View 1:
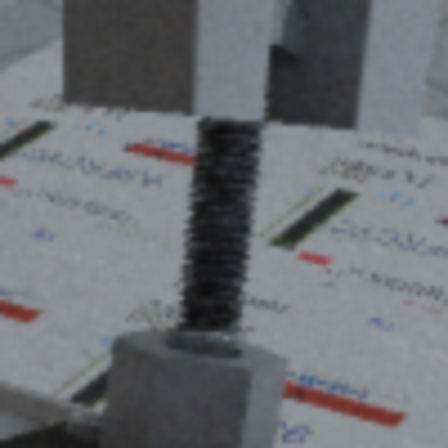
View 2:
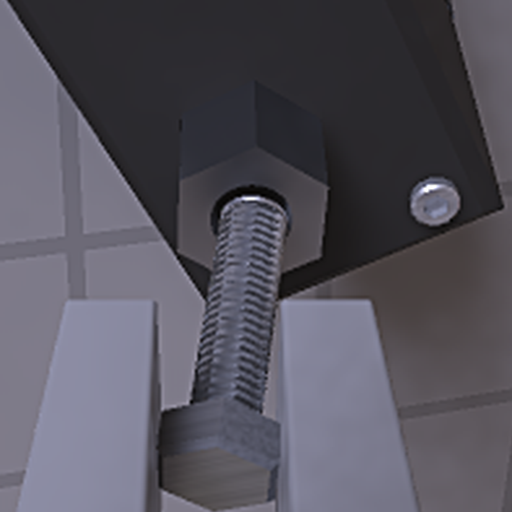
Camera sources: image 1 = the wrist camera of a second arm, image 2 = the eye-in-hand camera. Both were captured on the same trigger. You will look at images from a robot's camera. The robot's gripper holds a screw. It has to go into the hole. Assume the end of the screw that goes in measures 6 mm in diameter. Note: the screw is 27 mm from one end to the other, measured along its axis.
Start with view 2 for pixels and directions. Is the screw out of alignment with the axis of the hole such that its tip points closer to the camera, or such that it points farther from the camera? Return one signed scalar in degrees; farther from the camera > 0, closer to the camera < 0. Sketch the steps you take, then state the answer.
Tip at (254, 217)
20 mm back along its center line: (226, 404)
If it were straight, that would be at (259, 365)
The difference has a component of 43.5 px farther from the camera
At about 9.73 px/mm, that's 43.5 / 9.73 = 4.5 mm
Its rear end leans asin(4.5 / 20) = 13° that way, so its tip points closer to the camera
Answer: -13
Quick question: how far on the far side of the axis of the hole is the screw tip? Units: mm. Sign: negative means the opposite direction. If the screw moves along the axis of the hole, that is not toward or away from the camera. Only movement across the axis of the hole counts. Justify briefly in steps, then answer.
View 2: tip at (254, 217), hole at (251, 220)
View 1: tip at (207, 339), hole at (202, 347)
Let g be the gap along the axis, d the offset away from view 2's camera, and s the offset to the right in view 2
s ≈ 0.3 mm
In view 2 it looks -0.2 mm out along the axis: 0.56 g + 0.83 d = -0.2
In view 1 it looks 0.7 mm out along the axis: 0.98 g + 0.14 d - 0.12 s = 0.7
Solving: g = 0.9 mm, d = -0.8 mm
Answer: -0.8
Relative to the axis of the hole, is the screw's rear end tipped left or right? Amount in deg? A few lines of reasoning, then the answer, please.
Tip at (254, 217)
20 mm back along its center line: (226, 404)
If it were straight, that would be at (259, 365)
The difference has a component of 34.5 px left
At about 12.85 px/mm, that's 34.5 / 12.85 = 2.7 mm
Its rear end leans asin(2.7 / 20) = 8° that way, so its tip points right
Answer: 8 deg left
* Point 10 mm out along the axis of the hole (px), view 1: (221, 226)
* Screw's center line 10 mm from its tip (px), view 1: (221, 217)
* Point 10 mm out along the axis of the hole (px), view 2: (253, 288)
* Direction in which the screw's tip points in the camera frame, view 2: [0.12, -0.82, 0.56]
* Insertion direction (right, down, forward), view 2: [0.00, -0.68, 0.74]
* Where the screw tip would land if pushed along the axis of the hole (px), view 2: (254, 212)
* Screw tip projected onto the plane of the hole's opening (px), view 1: (205, 350)
